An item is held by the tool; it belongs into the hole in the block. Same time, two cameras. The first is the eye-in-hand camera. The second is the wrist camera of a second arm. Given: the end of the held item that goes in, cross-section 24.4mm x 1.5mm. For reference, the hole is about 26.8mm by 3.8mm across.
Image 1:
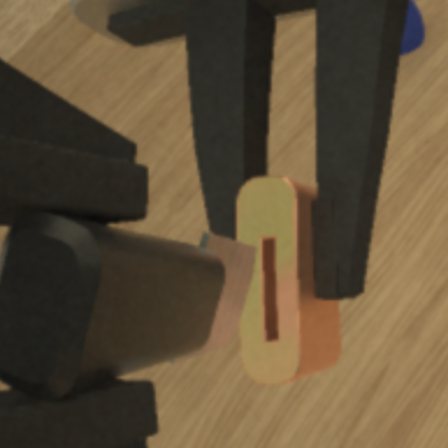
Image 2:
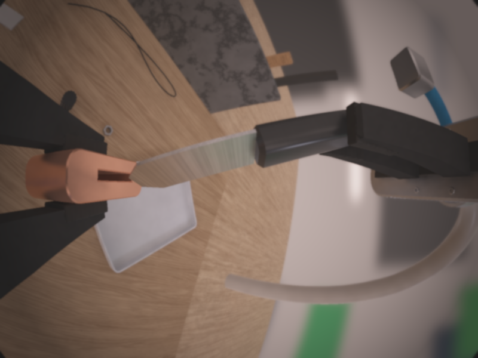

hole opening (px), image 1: (268, 289)
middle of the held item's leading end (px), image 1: (245, 294)
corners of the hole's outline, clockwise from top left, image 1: (261, 238), (274, 237), (277, 341), (265, 341)
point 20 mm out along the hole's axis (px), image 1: (233, 290)
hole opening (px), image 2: (117, 176)
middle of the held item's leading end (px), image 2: (135, 181)
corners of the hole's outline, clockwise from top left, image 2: (98, 169), (132, 173), (132, 181), (98, 180)
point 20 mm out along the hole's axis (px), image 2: (157, 176)
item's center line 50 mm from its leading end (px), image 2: (251, 149)
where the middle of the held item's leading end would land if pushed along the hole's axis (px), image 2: (118, 181)
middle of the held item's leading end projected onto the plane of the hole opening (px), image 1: (261, 294)
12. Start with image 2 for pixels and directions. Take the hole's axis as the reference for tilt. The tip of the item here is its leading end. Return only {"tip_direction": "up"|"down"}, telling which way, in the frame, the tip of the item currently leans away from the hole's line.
{"tip_direction": "down"}
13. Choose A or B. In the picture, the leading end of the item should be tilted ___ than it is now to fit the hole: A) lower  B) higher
B
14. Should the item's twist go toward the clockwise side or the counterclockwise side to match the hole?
counterclockwise
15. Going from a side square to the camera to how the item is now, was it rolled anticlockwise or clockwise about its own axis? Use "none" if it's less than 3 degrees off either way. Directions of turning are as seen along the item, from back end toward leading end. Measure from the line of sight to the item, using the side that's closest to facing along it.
clockwise
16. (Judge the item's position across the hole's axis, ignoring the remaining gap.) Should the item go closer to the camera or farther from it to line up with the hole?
Closer
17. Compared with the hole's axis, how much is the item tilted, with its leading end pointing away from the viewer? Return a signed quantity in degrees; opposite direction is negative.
-1
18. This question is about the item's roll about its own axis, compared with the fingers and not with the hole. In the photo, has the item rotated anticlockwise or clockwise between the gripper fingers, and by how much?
It has rotated 20° clockwise between the fingers.
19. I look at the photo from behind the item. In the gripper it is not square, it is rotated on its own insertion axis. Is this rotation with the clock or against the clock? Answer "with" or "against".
with
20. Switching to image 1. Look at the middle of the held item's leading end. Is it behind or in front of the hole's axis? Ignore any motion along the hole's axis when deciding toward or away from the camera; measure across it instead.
behind
